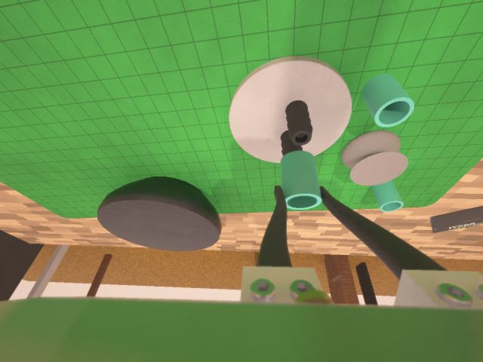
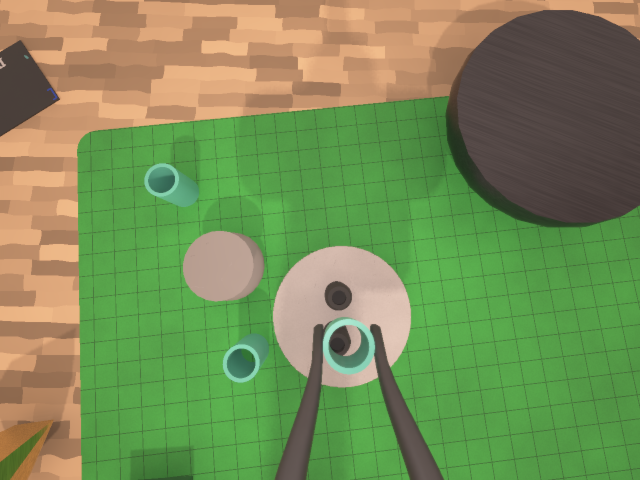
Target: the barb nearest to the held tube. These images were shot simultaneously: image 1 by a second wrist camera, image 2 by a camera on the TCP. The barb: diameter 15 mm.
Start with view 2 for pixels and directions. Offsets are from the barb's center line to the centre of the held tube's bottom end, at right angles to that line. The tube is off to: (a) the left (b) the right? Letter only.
b

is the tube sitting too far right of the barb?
yes

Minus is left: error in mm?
2.8 mm

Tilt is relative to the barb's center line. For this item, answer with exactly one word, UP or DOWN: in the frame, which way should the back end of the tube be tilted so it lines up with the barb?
DOWN

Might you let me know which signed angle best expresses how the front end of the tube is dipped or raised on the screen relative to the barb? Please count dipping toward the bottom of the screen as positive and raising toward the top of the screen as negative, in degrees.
+7°

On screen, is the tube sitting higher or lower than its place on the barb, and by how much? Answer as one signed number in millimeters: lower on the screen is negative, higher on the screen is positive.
+6.2 mm

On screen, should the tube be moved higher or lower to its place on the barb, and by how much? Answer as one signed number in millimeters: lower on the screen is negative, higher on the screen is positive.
-6.2 mm
